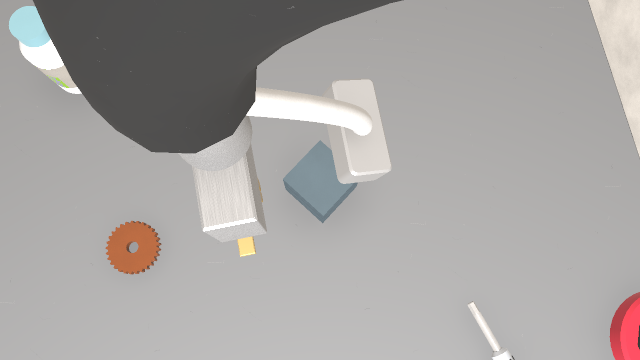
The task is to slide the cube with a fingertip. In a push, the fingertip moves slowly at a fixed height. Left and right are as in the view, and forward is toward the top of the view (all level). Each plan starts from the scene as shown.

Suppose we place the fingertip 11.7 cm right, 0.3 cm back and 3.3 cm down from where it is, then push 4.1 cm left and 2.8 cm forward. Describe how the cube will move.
It slides, and turns counterclockwise by about 40° (seen from above).

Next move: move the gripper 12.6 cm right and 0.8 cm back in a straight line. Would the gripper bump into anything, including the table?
Yes.

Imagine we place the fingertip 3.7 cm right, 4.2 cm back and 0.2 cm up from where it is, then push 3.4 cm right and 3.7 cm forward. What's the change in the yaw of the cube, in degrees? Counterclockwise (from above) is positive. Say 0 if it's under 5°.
37

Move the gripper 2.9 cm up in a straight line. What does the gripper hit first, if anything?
Nothing

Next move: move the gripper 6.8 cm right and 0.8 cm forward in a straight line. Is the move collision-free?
No.

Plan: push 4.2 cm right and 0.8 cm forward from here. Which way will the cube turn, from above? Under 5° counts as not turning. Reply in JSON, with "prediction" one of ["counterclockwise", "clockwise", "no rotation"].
{"prediction": "clockwise"}

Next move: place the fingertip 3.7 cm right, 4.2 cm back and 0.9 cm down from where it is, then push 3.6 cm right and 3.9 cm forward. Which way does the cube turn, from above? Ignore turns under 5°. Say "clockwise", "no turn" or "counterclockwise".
counterclockwise

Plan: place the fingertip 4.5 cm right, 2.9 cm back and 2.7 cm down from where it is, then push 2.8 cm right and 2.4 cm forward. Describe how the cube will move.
It slides, and turns counterclockwise by about 45° (seen from above).

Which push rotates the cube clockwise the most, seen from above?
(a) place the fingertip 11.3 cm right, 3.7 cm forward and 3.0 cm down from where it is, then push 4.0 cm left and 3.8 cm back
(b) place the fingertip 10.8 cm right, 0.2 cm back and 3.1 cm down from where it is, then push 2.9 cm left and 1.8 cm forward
(a)
